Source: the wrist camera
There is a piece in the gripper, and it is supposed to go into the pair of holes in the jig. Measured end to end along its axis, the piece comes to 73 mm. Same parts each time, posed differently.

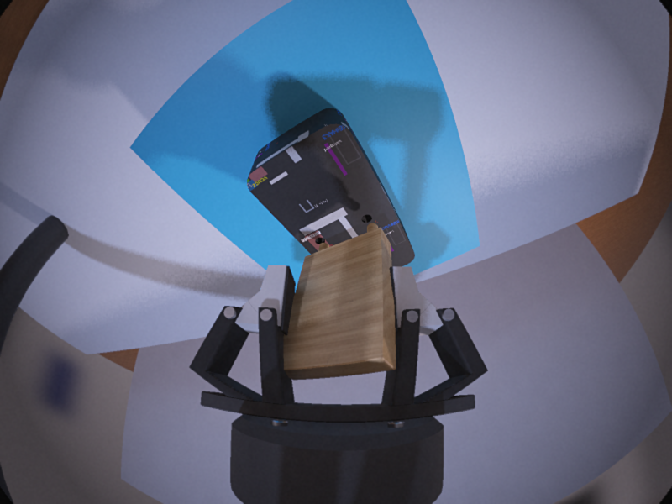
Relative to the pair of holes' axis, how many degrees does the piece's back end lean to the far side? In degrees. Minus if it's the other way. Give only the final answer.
-5
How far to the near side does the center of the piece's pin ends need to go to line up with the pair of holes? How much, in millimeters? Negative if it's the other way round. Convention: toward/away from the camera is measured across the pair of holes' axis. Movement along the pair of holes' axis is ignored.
-1
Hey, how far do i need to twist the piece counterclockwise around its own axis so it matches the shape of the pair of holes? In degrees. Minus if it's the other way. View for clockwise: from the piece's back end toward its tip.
-2
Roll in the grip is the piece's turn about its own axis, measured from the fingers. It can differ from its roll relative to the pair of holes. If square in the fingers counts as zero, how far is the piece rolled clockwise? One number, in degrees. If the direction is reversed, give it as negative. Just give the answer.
-31

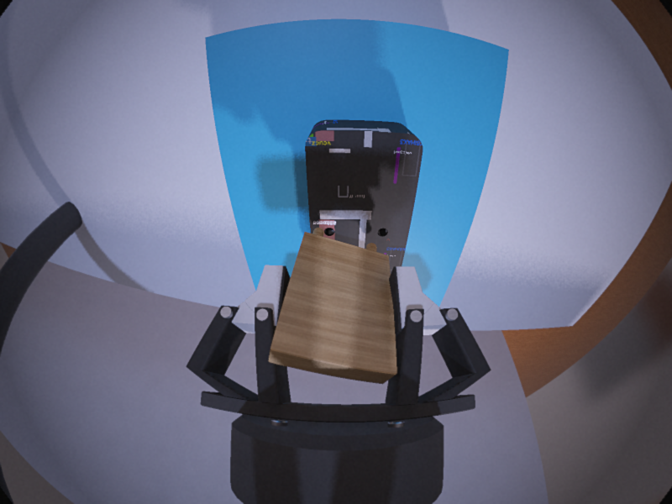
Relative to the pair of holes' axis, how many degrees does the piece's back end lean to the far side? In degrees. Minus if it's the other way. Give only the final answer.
0
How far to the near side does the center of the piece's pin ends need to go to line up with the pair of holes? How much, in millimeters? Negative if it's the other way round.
0
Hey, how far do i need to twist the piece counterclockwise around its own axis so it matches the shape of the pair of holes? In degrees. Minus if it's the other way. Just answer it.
16
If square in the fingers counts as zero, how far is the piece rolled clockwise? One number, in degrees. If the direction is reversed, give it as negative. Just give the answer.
16

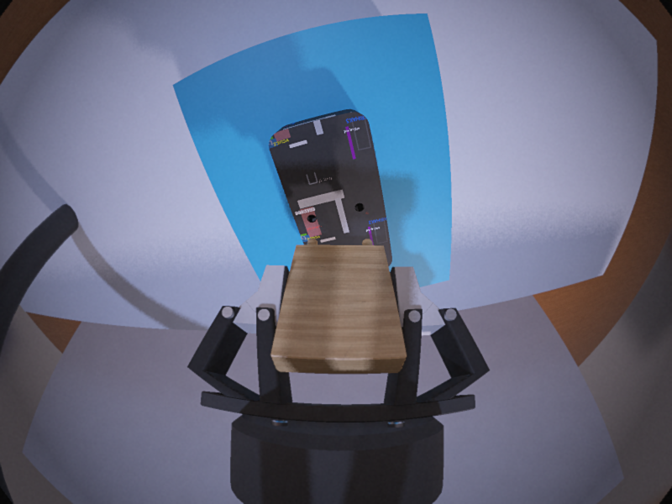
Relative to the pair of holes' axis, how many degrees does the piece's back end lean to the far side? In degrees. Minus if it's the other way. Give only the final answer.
0
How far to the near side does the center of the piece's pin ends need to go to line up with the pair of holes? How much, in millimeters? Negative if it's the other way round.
7
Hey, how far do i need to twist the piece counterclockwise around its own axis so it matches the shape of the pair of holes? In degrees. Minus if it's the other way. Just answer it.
14
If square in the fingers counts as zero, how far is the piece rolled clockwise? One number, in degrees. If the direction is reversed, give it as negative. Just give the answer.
0

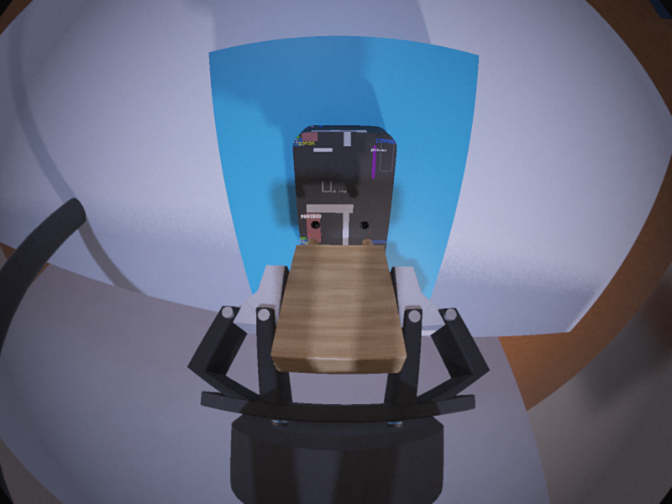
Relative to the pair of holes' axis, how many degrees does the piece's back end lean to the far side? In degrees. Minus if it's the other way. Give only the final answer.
0
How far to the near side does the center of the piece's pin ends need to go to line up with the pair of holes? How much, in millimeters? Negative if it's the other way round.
0
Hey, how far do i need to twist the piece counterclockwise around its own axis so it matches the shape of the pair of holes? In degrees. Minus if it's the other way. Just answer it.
0
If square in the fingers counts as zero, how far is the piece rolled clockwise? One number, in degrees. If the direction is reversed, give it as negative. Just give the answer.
0

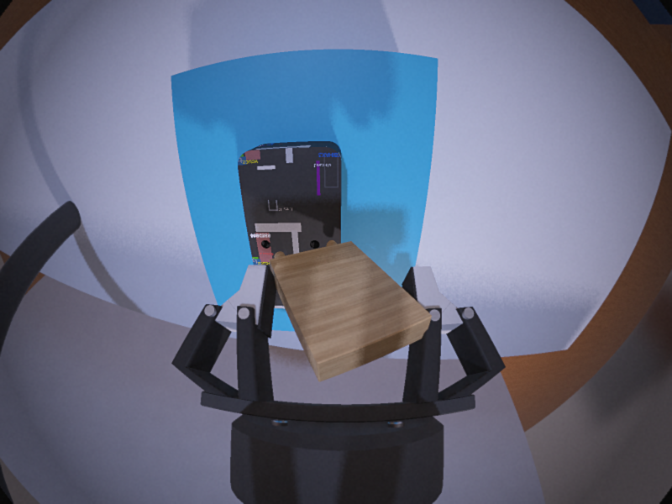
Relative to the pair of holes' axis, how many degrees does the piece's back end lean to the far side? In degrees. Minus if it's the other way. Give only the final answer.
-10
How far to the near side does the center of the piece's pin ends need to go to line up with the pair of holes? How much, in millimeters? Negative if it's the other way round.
-6
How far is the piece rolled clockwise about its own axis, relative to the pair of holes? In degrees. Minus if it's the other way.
0
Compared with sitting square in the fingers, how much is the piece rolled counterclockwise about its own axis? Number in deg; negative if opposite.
0

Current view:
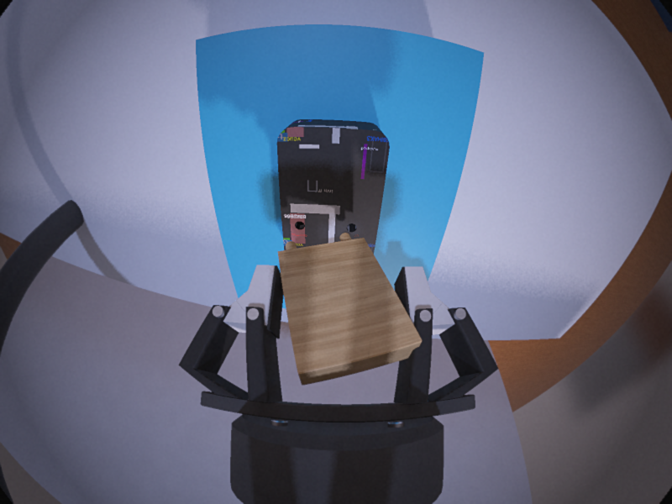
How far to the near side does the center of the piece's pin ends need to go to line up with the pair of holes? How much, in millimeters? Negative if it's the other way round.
2
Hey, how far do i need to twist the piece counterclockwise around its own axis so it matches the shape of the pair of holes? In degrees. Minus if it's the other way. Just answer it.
-3
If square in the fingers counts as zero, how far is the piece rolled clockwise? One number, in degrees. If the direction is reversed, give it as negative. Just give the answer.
0

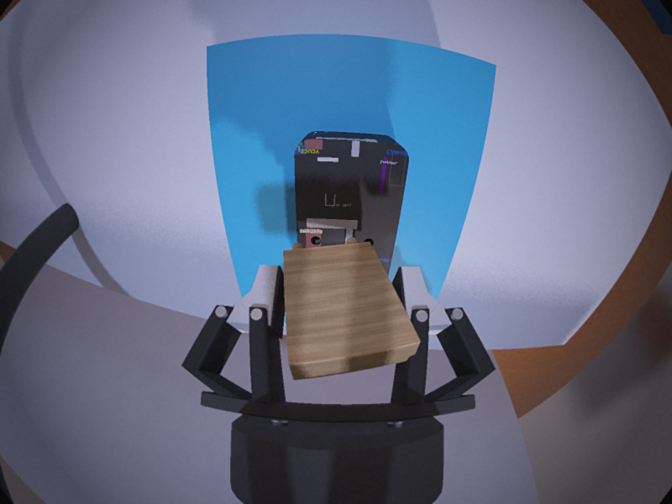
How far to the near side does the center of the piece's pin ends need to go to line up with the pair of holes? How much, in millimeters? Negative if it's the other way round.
-1
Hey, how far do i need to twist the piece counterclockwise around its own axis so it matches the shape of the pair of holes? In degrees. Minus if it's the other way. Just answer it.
-2
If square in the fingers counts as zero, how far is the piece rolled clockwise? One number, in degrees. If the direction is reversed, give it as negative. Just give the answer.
0

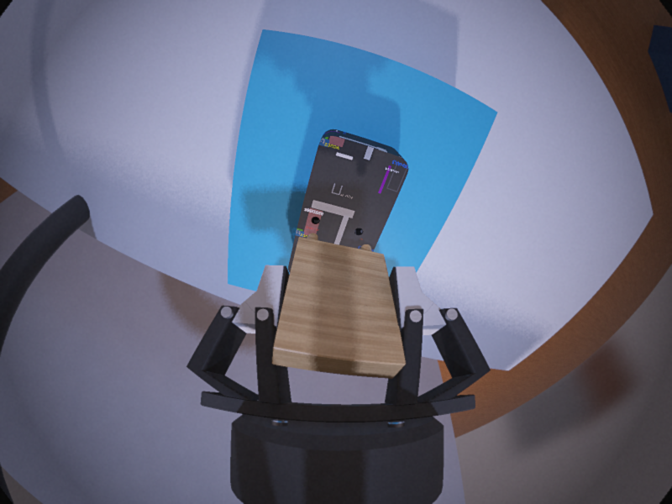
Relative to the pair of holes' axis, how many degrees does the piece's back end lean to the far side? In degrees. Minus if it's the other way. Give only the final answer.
0
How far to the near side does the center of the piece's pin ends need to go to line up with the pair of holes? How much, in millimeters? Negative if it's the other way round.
-7
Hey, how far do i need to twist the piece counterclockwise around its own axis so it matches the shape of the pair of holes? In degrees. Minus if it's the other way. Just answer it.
-3
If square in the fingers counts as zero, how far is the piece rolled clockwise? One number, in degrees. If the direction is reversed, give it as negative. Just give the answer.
13
